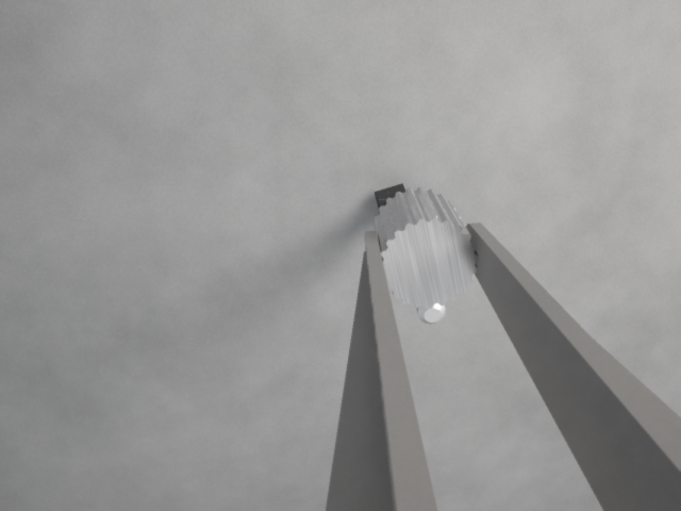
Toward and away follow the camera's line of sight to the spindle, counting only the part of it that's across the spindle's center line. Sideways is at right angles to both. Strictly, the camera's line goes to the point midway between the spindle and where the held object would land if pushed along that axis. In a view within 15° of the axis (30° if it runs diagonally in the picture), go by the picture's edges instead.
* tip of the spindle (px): (432, 315)
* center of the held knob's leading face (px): (415, 227)
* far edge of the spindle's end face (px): (435, 321)
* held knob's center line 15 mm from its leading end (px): (424, 251)
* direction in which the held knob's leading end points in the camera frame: [-0.01, -0.41, 0.91]
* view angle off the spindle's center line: 35°
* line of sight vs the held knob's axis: 23°
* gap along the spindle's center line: 2 mm
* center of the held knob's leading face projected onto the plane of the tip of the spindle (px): (414, 224)
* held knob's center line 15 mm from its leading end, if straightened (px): (426, 253)
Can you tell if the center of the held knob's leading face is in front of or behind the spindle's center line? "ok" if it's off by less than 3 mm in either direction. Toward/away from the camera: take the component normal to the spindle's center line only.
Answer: in front
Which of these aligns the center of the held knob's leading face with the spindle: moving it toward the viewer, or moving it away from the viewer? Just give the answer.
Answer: away
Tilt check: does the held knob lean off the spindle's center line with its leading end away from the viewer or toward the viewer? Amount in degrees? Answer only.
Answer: 3° away
